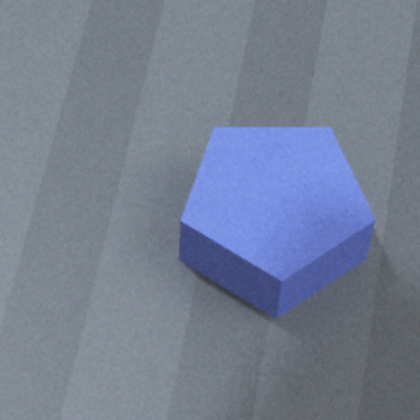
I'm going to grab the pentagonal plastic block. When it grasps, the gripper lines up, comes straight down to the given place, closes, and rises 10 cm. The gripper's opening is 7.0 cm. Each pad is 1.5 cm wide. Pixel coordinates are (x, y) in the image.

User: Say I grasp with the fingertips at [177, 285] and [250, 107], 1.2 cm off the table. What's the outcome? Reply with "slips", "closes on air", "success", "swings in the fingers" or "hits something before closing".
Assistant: success
